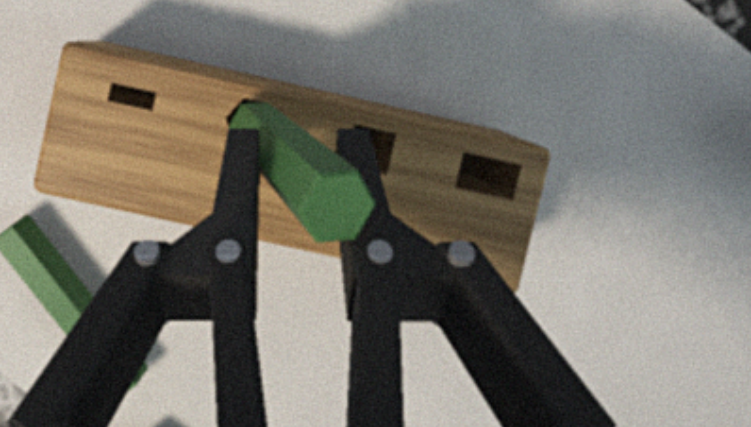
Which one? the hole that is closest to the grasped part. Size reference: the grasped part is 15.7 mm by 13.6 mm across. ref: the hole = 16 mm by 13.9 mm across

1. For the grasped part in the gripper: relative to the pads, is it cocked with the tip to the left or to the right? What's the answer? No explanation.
left

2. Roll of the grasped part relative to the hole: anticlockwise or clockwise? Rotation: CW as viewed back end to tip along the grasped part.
anticlockwise

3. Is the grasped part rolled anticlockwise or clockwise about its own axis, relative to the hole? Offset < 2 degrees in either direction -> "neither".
anticlockwise

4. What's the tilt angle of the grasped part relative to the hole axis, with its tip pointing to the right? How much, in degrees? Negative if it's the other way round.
-13

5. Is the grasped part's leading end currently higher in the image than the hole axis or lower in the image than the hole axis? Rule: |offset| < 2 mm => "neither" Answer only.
neither

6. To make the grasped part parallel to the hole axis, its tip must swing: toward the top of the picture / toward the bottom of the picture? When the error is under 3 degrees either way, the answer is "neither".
down

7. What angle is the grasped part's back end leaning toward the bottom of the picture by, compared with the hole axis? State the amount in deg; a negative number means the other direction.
5
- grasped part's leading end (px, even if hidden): (254, 125)
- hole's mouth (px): (251, 123)
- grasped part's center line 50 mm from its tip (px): (308, 178)
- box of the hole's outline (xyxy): [226, 98, 277, 148]

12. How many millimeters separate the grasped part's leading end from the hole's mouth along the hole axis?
Unclear from nearly end-on: roughly 1 to 20 mm. A look from the side would help.
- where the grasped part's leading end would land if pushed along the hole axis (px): (254, 124)
